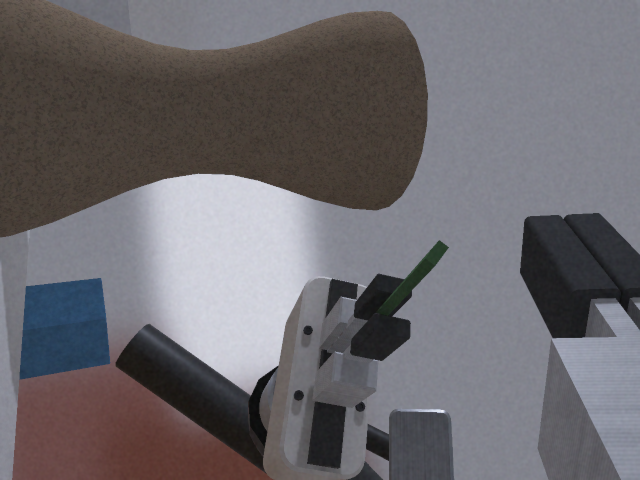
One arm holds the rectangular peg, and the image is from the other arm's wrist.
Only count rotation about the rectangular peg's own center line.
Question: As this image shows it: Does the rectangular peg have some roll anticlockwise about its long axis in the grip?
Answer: no

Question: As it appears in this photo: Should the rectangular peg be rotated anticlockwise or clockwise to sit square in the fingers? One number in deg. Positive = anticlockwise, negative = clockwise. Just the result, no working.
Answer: 30.3
